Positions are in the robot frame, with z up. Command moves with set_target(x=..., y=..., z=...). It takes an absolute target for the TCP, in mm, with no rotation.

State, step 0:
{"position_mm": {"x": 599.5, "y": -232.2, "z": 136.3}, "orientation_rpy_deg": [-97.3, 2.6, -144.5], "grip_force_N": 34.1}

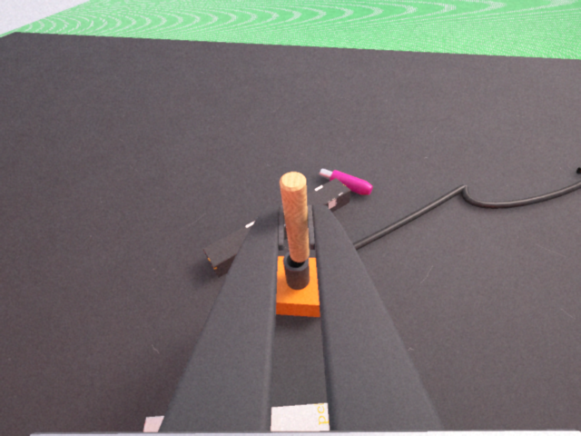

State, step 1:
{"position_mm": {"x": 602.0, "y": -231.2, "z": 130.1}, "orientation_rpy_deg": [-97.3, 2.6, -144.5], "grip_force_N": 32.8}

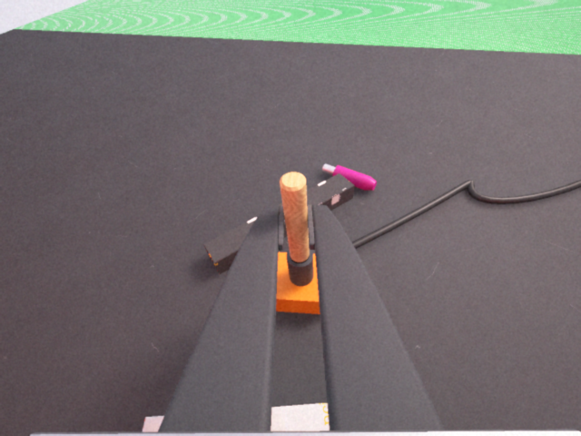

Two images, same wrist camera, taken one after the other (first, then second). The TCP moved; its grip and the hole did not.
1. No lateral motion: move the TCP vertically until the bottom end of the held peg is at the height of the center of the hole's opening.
set_target(x=602.0, y=-231.2, z=129.7)

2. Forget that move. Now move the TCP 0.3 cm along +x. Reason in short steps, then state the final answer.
Now at {"x": 602.0, "y": -231.2, "z": 130.1}
Move by {"x": 3.0, "y": 0.0, "z": 0.0}
x: 602.0 + 3.0 = 605.0
y: -231.2 + 0.0 = -231.2
z: 130.1 + 0.0 = 130.1
=> set_target(x=605.0, y=-231.2, z=130.1)

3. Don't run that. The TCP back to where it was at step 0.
set_target(x=599.5, y=-232.2, z=136.3)
